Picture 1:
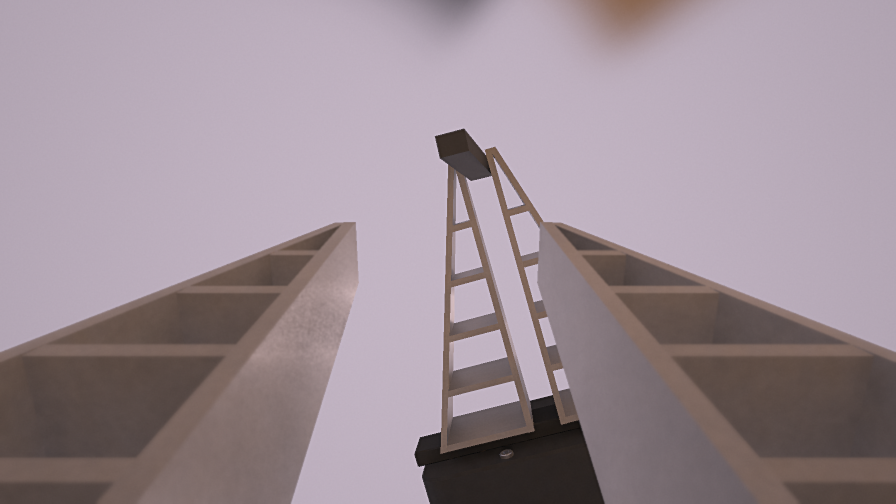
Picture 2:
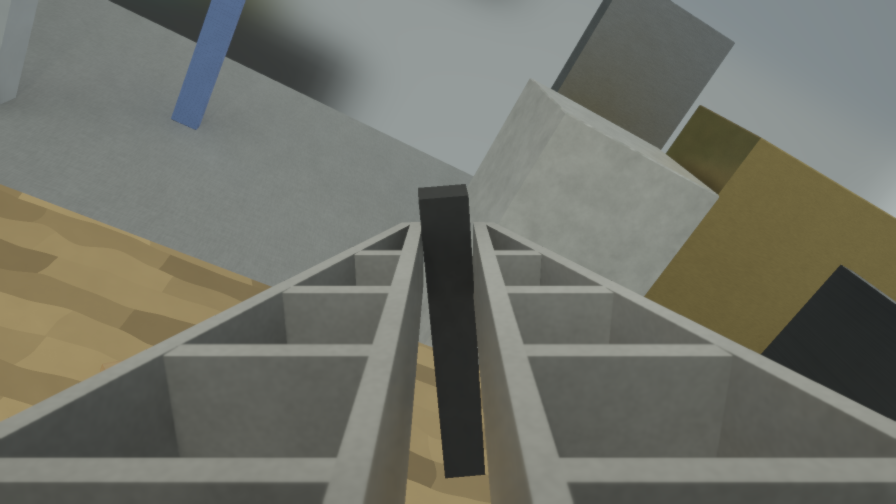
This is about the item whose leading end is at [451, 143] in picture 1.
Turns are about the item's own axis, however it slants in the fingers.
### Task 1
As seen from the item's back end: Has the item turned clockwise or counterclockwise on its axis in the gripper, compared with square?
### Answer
Counterclockwise
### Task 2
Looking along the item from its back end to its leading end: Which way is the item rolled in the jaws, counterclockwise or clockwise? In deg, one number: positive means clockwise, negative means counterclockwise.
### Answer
-2.8
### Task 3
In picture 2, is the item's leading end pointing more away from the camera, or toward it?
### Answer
Away
